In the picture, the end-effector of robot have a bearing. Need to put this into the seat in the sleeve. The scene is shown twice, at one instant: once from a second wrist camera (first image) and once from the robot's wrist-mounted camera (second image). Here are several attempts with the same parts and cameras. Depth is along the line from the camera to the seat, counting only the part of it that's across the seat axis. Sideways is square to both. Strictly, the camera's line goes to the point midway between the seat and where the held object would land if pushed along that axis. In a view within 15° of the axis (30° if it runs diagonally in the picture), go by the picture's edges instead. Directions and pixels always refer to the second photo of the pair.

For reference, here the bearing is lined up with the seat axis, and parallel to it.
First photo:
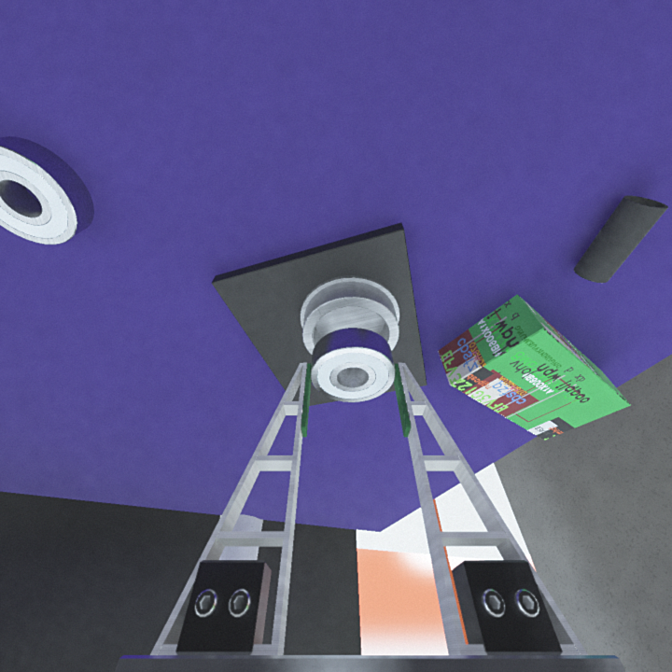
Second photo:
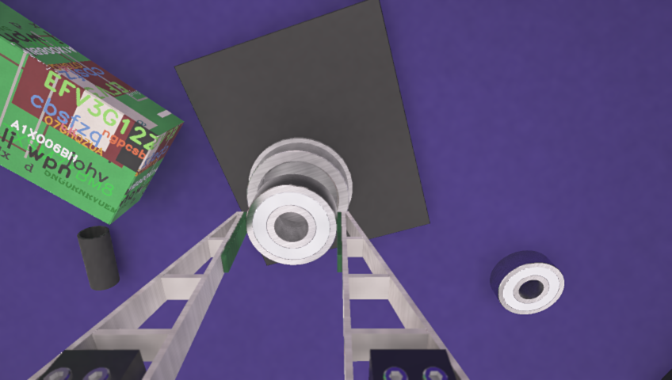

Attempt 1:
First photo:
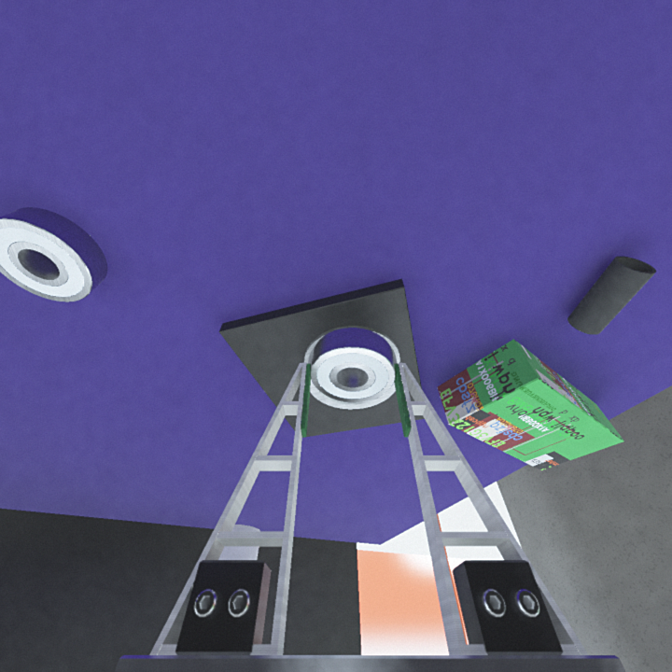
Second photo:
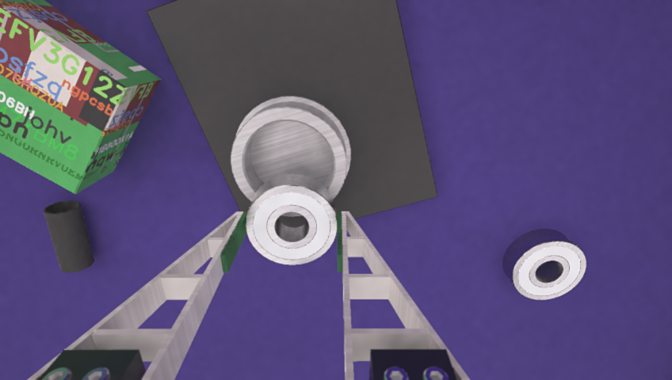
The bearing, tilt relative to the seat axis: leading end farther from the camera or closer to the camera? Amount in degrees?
1° farther

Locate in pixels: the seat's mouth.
(288, 165)

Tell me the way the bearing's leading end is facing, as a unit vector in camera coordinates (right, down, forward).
[-0.05, -0.40, 0.92]

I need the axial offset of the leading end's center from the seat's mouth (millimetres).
1.8

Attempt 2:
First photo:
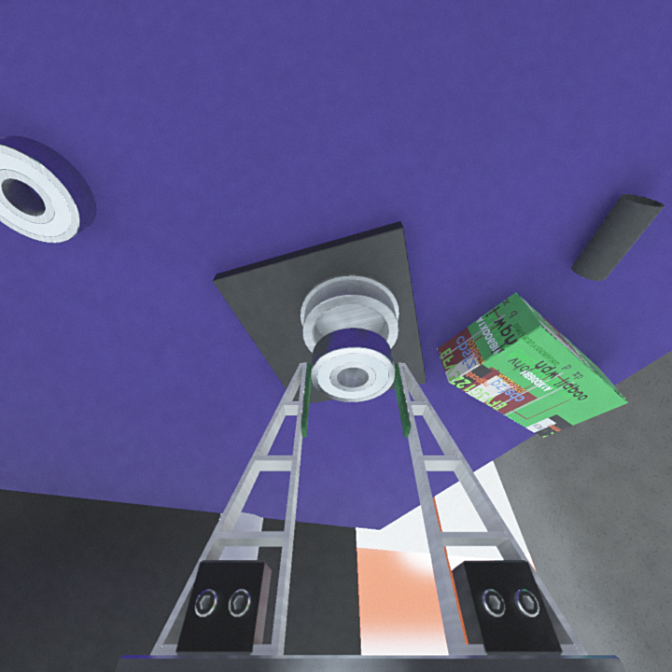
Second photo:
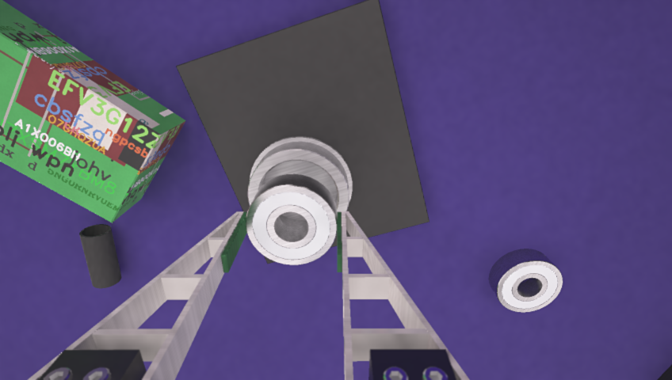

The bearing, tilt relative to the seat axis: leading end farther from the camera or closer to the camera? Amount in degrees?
0°

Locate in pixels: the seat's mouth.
(298, 198)

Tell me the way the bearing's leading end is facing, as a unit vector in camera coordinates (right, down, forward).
[0.00, -0.40, 0.92]

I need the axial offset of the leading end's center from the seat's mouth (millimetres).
15.7

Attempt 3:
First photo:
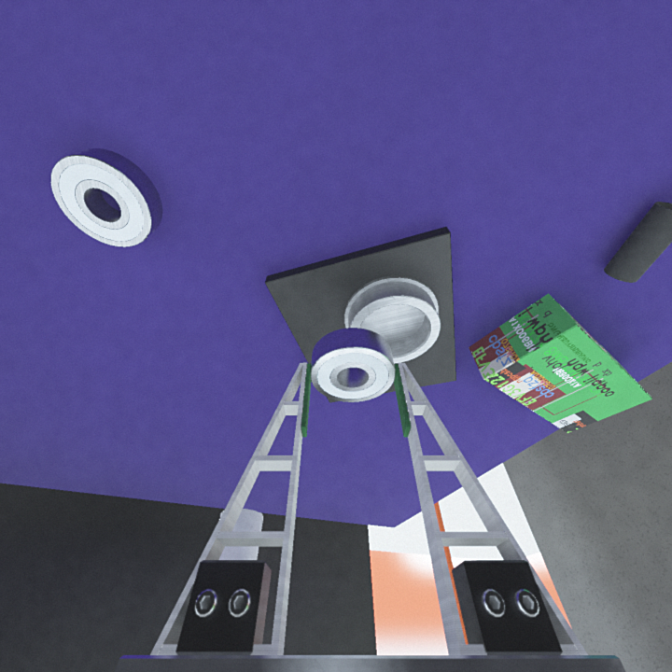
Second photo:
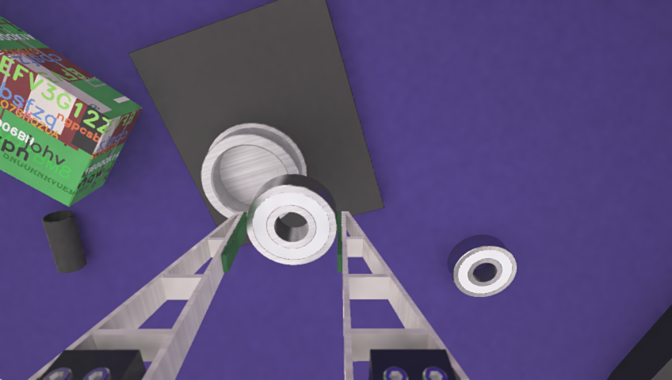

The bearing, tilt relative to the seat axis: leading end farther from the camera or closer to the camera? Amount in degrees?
0°

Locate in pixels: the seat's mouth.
(250, 182)

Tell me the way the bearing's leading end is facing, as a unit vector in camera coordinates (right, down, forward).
[0.00, -0.40, 0.92]

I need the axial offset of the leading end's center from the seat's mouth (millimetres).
22.5

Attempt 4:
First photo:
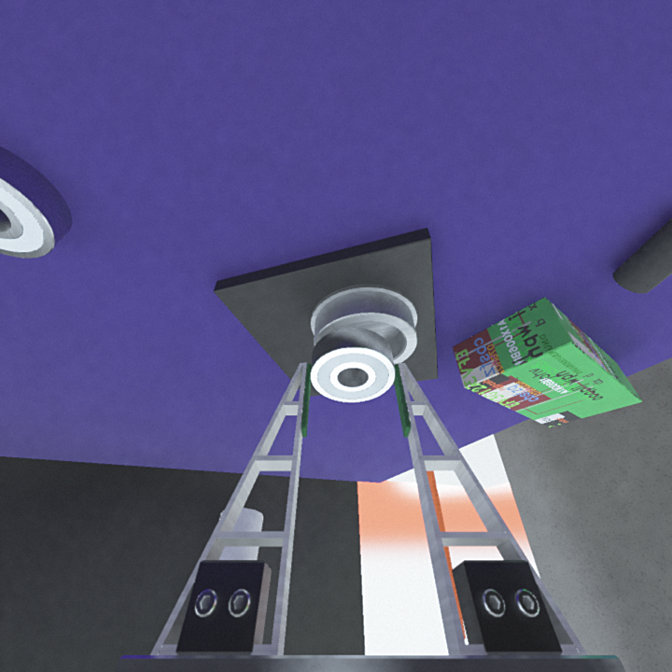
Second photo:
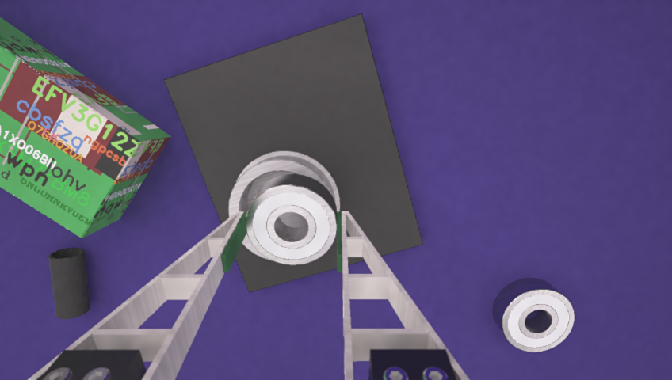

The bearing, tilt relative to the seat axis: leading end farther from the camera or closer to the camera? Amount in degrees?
9° closer

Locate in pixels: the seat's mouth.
(281, 212)

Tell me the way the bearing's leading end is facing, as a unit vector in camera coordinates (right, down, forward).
[0.00, -0.40, 0.92]

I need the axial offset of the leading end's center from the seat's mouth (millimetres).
4.9

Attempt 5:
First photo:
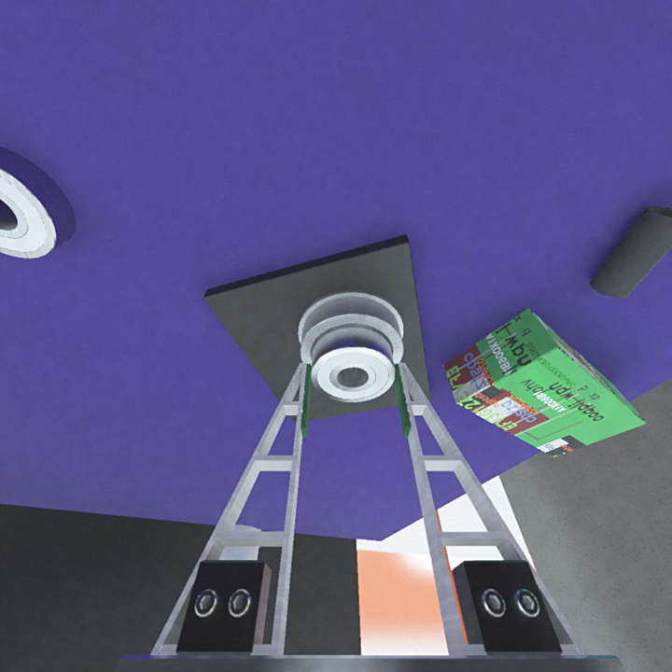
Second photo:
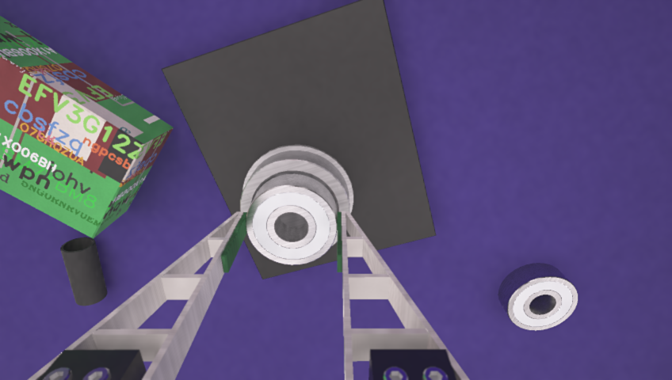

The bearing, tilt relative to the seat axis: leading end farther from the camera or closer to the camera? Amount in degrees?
0°

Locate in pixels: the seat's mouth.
(295, 211)

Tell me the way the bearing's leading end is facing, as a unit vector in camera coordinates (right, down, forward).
[0.00, -0.41, 0.91]

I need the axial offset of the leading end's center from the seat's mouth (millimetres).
1.6
